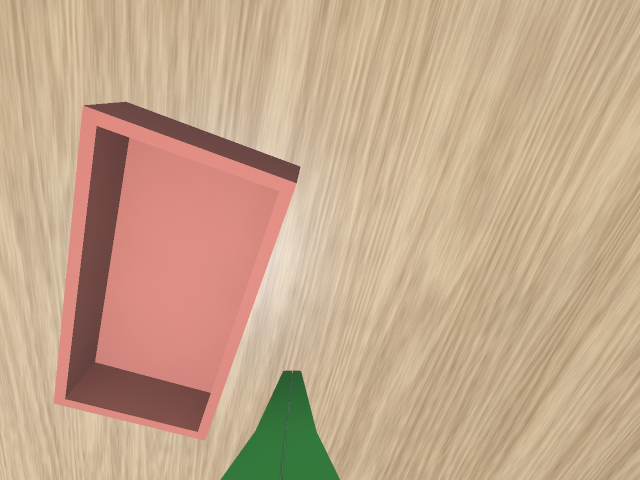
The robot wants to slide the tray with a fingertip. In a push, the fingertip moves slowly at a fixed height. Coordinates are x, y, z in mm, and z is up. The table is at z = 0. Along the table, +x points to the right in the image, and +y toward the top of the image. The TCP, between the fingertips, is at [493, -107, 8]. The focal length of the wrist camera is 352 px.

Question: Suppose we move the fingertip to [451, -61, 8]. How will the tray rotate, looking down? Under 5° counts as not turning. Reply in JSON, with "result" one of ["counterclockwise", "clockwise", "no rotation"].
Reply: {"result": "no rotation"}
